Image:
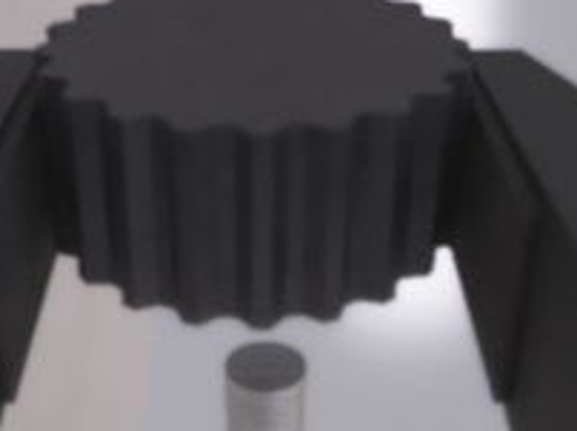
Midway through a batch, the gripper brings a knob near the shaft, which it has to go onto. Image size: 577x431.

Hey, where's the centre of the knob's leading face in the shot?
(253, 209)
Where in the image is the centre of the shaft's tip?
(265, 365)
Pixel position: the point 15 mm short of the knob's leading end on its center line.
(253, 49)
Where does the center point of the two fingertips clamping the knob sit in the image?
(254, 122)
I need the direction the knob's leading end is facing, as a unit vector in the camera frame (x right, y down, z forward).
[0.00, 0.91, 0.42]
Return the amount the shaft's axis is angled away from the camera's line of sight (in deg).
51 deg
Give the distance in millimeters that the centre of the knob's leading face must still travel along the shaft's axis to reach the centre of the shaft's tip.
15 mm
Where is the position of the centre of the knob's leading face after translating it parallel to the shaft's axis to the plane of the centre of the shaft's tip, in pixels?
(253, 341)
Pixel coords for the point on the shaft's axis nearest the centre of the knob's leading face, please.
(266, 231)
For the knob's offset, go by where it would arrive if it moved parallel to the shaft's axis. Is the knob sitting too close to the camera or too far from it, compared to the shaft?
Too far
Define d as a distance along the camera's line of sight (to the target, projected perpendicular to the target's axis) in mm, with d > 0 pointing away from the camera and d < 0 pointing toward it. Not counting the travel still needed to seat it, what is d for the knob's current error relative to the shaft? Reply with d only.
4
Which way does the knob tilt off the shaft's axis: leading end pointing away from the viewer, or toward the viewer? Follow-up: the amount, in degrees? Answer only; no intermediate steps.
0 deg
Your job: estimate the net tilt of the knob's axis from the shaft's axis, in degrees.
0 deg
